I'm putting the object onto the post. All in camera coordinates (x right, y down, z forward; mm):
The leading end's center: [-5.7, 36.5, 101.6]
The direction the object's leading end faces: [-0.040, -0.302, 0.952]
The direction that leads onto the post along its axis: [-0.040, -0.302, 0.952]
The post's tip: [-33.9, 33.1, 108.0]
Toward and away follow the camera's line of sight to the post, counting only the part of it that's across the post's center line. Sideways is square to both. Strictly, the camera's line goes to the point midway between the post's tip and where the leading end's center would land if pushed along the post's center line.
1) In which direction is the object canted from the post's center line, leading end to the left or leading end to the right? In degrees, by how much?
0°

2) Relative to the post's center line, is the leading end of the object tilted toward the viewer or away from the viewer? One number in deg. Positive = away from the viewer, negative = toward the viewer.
0

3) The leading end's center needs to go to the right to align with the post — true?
No
